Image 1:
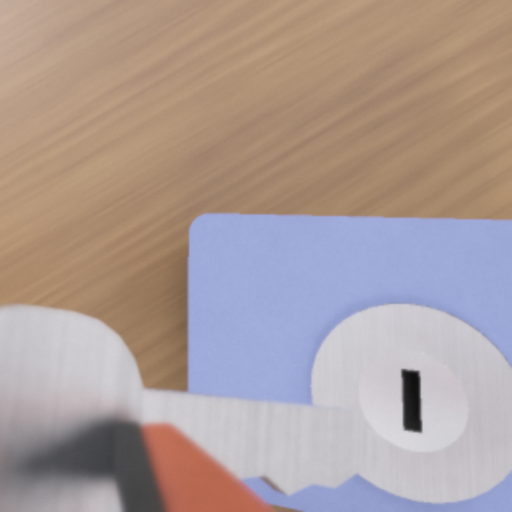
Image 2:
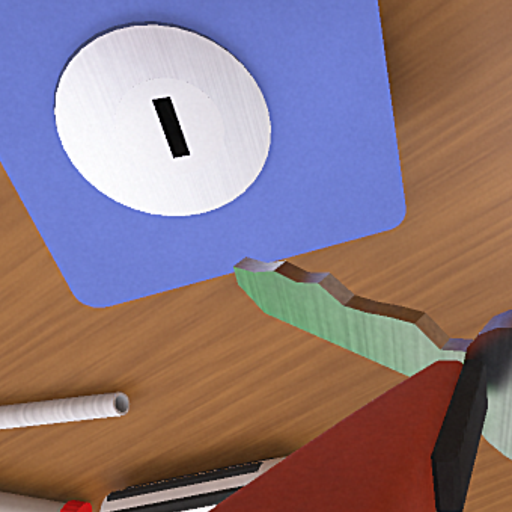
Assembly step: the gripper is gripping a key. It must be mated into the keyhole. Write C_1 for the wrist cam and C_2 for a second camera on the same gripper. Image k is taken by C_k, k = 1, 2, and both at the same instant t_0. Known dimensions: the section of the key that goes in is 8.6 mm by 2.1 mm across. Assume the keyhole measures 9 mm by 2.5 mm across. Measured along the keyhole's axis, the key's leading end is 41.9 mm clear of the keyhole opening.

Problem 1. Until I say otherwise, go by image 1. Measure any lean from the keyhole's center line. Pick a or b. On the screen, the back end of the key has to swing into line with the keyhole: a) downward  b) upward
a

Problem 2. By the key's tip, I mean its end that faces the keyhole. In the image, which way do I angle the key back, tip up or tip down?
Tip up

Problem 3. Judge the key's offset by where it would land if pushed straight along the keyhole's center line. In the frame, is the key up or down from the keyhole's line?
It's up from the line in the frame.

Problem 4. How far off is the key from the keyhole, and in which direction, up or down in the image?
1 mm up

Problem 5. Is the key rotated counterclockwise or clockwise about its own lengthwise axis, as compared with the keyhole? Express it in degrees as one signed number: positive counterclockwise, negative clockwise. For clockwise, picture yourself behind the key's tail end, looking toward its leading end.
0

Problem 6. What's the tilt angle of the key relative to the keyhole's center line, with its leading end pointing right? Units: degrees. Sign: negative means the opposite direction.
33

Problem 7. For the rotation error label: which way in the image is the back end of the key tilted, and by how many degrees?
Left, 33°

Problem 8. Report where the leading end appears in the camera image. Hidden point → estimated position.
(370, 454)

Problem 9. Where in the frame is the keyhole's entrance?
(411, 400)

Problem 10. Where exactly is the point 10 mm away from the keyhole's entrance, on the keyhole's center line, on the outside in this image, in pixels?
(404, 411)

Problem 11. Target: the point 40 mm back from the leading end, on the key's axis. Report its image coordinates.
(33, 428)

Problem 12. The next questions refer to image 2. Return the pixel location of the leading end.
(242, 270)

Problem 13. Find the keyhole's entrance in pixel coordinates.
(171, 128)

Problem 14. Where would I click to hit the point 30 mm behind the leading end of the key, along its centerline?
(471, 369)

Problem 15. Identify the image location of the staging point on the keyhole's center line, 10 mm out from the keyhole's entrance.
(184, 153)

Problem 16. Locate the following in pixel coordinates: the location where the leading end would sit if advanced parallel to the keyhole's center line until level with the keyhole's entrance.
(173, 133)

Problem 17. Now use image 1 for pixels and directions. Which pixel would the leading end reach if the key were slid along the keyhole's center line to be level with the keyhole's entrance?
(412, 394)

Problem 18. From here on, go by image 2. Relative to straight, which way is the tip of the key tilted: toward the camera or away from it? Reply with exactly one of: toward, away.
toward

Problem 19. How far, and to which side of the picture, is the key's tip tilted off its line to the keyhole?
33° to the left
